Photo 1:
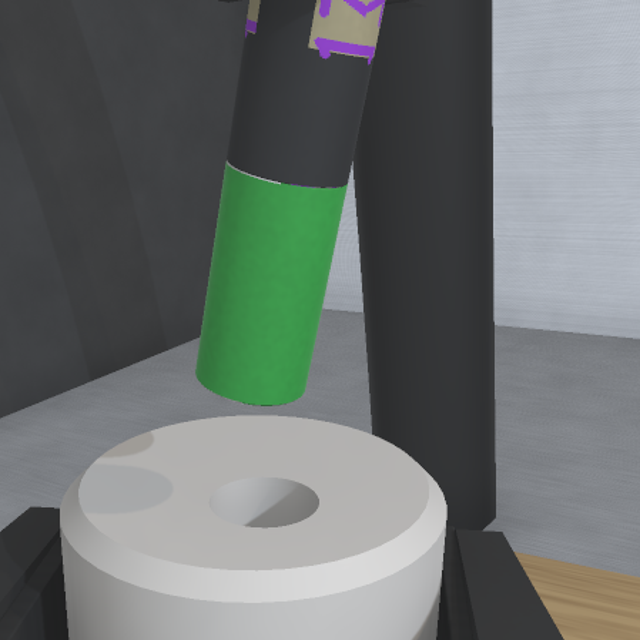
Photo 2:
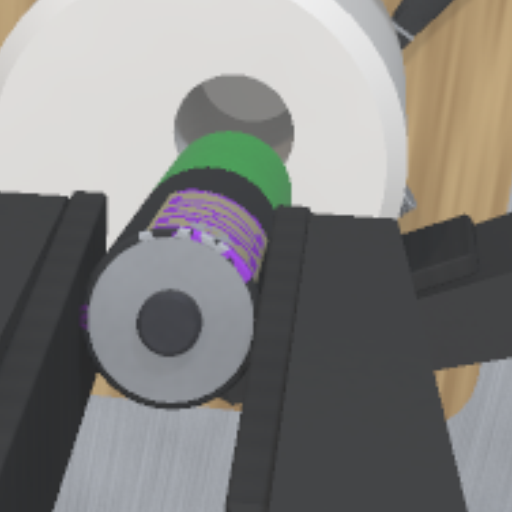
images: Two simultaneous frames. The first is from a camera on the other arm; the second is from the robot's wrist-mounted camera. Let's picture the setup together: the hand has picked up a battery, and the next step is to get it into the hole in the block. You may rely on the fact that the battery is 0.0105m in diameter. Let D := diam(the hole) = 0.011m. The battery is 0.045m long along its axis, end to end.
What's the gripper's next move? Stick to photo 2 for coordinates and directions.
Tilt the battery's back end 11° farther from the camera, pivoting on its tip. Shift the battery 1 mm left and 1 mm closer to the camera. Then slide it straight in.
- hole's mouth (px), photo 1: (264, 500)
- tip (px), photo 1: (250, 382)
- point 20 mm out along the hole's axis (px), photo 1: (266, 306)
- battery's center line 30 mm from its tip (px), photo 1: (308, 51)
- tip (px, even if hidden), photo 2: (229, 193)
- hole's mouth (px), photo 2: (233, 132)
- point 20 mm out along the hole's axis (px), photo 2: (210, 211)
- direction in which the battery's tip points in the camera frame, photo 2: [0.03, -0.02, 1.00]
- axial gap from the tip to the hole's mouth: 13 mm
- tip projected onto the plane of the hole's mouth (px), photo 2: (242, 145)
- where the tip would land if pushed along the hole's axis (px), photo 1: (250, 501)
